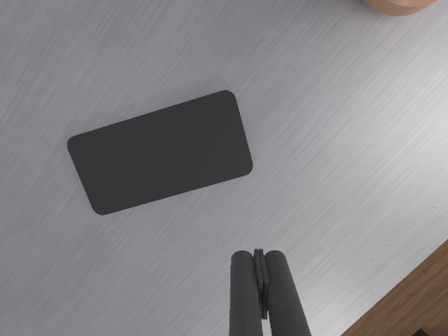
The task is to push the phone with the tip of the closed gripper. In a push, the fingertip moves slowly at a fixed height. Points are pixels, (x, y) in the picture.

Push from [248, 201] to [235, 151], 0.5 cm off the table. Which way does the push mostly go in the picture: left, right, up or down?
up

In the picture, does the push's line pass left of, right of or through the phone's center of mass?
Right of it

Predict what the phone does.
It slides, and turns counterclockwise by about 15° (seen from above).
